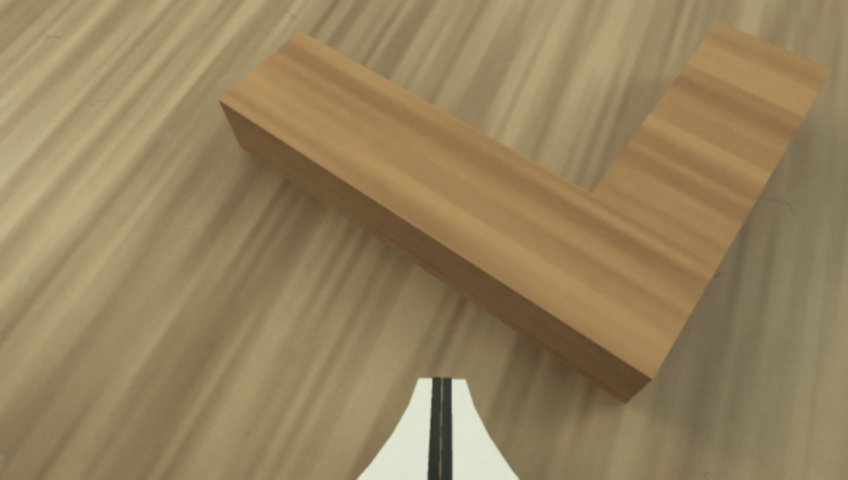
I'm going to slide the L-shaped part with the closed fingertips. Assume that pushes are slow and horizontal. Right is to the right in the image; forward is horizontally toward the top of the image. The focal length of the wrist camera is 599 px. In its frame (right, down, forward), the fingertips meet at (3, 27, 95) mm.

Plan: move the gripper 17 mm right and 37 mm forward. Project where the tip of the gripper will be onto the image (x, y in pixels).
(530, 210)

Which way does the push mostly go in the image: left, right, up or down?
up

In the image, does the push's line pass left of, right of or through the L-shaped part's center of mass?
Through it

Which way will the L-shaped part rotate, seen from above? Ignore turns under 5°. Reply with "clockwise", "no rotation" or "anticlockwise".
no rotation
